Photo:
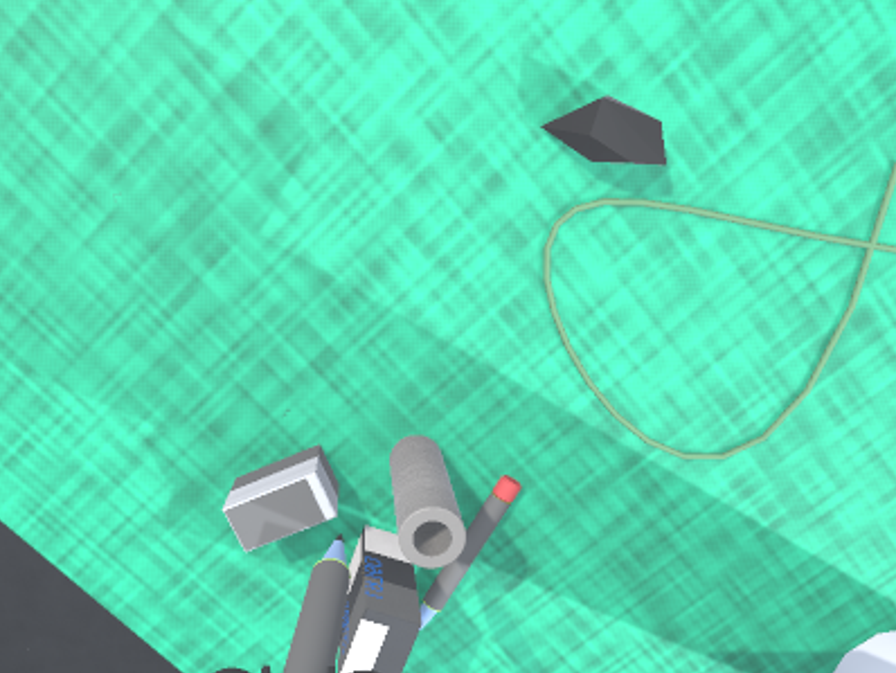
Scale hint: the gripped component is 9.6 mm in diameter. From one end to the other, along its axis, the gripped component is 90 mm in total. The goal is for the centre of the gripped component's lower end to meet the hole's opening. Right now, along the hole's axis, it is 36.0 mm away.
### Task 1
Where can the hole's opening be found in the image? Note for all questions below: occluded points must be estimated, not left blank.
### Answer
(432, 538)
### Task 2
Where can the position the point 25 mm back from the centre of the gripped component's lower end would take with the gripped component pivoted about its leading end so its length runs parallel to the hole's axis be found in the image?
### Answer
(337, 582)
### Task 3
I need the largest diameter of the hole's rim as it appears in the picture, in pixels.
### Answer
40 px
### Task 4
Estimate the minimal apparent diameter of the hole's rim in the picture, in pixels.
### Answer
35 px
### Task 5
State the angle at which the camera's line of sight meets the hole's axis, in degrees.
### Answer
27 deg
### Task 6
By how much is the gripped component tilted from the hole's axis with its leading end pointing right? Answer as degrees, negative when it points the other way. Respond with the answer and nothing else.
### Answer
+5
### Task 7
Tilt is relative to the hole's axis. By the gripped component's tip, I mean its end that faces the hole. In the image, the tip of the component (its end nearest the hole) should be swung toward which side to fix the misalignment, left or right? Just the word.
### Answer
left
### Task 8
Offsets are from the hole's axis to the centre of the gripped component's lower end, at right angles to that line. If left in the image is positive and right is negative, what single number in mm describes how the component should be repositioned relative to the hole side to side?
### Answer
-26.9 mm
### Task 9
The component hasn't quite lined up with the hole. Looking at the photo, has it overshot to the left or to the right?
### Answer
It has overshot to the left.
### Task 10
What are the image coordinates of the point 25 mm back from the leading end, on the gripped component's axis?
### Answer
(329, 582)
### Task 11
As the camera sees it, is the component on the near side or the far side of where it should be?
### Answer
the near side
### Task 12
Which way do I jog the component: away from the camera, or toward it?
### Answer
away
